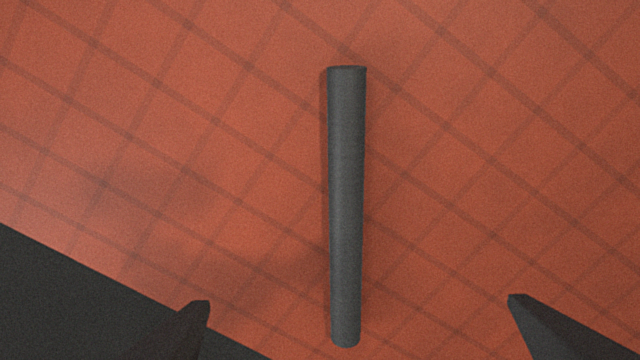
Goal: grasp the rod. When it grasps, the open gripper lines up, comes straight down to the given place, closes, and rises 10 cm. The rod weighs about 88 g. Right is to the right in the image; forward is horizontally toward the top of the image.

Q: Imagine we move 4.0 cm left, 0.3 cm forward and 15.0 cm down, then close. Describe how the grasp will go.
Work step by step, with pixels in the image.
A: Open fingertips: (207, 145) and (343, 142)
Their height above the table: 1.0 cm
Way in: a finger hits the rod at (347, 146).
Answer: A finger hits the rod on the way in.
